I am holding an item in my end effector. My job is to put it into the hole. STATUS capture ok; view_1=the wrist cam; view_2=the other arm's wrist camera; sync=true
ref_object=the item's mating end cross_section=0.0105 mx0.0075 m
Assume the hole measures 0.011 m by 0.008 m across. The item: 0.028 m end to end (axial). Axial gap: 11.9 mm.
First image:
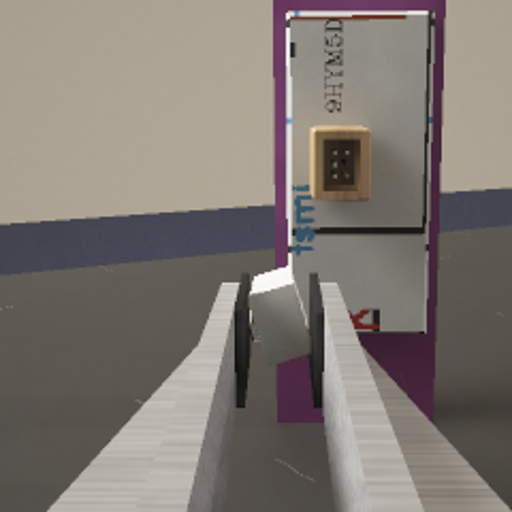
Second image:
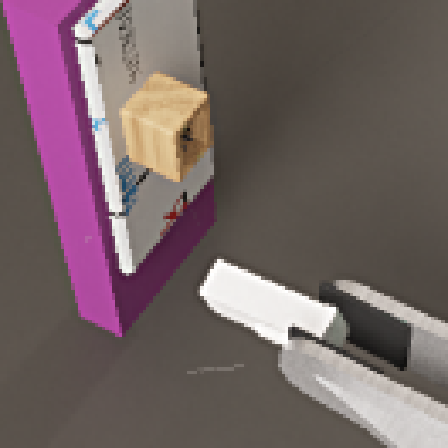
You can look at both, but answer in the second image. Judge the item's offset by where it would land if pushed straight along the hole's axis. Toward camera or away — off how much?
14.8 mm away from the camera.
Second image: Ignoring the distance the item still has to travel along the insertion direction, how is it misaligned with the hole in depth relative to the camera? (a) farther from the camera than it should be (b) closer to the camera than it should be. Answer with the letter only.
a
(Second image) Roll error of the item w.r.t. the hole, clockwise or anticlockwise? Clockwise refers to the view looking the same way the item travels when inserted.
anticlockwise
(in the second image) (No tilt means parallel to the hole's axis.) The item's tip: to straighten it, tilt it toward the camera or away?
Toward, by 4.7°.
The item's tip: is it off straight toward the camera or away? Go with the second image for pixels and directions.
Away, by 4.7°.
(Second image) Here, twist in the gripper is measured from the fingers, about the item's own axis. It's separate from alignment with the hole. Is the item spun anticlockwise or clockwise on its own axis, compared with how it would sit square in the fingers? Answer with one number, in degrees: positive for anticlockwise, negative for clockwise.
+17.4
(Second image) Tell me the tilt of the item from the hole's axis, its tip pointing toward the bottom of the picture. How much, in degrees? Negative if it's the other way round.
+2.9
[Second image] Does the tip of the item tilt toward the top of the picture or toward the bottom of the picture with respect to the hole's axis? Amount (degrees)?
down, 2.9°
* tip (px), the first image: [280, 295]
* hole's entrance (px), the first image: [341, 165]
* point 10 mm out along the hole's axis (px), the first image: [346, 169]
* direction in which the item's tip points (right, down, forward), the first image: [0.00, -0.08, 1.00]
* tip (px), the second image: [215, 285]
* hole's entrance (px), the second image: [194, 139]
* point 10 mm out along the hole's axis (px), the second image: [237, 159]
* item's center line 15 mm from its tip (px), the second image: [279, 313]
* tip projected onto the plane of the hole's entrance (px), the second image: [166, 261]
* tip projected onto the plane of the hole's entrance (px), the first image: [280, 281]
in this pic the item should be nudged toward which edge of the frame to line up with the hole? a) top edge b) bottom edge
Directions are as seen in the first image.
a
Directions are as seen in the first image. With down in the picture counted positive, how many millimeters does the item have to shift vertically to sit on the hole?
-25.3 mm
